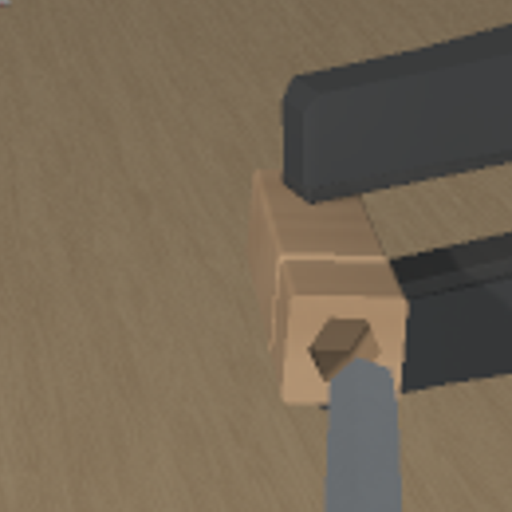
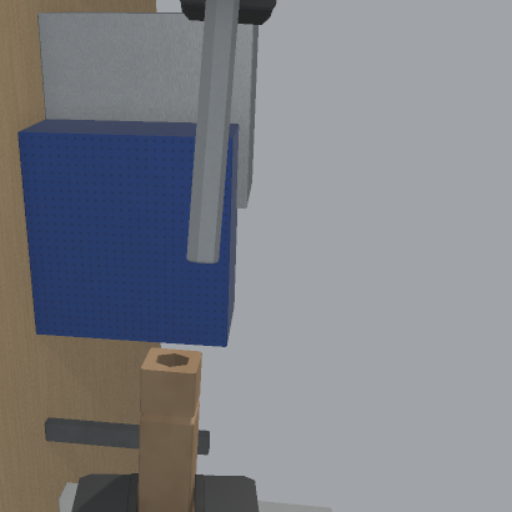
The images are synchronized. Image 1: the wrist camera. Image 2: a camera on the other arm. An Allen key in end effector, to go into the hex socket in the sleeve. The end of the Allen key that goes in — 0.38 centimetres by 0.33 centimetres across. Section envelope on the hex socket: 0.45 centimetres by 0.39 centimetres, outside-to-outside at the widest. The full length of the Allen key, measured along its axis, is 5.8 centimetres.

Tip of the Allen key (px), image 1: (363, 390)
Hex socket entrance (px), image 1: (344, 350)
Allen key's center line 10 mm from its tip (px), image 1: (363, 476)
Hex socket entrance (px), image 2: (172, 360)
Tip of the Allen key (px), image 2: (202, 261)
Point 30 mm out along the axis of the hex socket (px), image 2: (181, 103)
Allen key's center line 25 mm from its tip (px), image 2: (219, 40)
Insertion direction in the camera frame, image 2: [-0.04, 0.96, 0.28]
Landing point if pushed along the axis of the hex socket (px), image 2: (197, 358)
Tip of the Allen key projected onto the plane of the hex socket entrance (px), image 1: (332, 300)

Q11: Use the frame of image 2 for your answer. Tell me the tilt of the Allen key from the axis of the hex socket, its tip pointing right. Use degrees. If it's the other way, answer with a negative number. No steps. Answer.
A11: -2

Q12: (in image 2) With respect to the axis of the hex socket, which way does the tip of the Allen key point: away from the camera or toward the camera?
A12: Toward

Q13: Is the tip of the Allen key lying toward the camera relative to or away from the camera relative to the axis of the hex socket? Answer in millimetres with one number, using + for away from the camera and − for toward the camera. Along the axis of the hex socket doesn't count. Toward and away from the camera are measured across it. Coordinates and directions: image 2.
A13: 0.7

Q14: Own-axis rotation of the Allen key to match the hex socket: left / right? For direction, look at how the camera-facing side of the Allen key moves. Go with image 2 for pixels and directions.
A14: Right

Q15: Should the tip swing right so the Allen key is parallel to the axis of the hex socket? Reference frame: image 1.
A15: No
